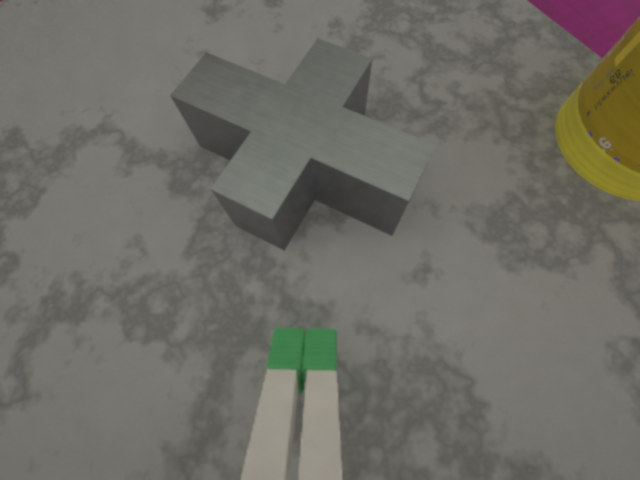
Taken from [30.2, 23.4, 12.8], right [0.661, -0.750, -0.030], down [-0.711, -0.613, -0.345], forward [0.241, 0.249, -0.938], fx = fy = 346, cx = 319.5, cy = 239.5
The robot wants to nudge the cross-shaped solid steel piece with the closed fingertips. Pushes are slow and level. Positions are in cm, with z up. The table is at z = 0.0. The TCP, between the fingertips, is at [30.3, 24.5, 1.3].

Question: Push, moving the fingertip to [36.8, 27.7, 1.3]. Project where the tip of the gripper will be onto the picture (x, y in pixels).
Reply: [357, 153]

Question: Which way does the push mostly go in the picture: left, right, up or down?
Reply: up

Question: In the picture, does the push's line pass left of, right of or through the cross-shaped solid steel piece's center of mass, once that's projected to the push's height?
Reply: Right of it

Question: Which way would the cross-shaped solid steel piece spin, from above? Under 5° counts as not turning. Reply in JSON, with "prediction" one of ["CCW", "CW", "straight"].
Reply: {"prediction": "CCW"}

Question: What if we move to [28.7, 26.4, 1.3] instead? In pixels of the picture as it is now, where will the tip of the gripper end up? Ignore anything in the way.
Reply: [228, 339]
